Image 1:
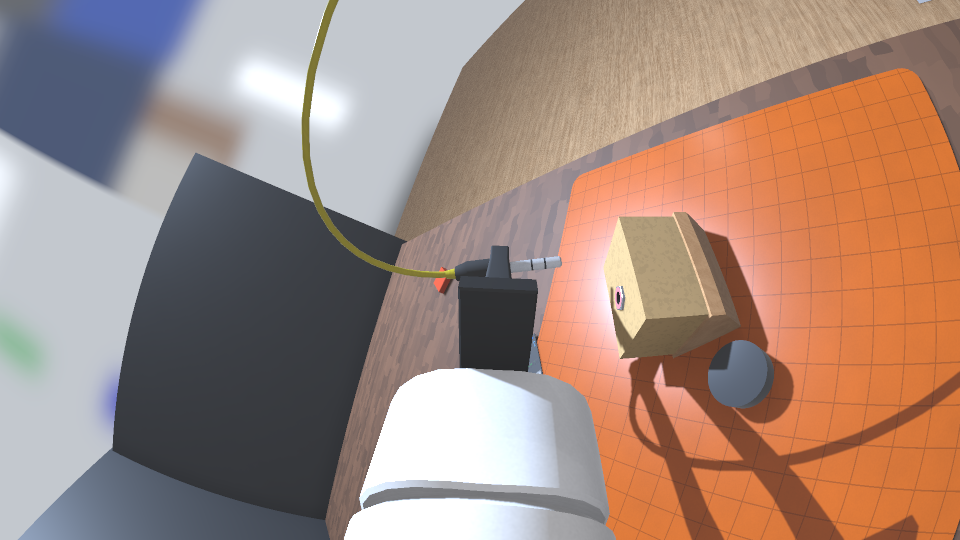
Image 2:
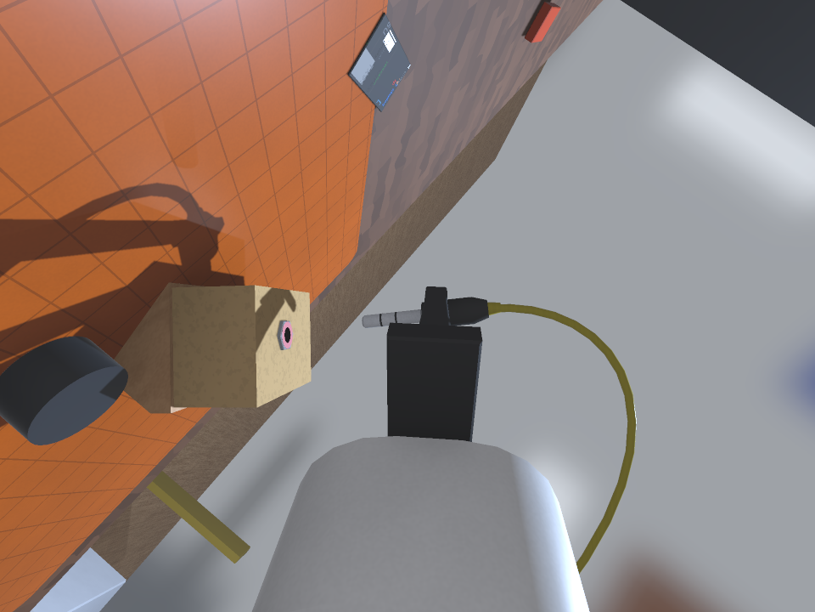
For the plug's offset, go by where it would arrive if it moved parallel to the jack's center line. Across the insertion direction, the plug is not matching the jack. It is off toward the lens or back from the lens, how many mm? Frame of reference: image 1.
Back from the lens, 19.5 mm.

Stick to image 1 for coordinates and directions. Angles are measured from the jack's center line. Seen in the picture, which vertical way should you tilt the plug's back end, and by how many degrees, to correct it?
Up, 5°

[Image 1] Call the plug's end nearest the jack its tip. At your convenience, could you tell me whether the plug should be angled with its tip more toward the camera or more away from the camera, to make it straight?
Away

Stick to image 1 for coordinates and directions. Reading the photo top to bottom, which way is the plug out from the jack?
Toward the top

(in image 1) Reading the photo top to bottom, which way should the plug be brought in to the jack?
Toward the bottom

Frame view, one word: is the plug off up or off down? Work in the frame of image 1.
up
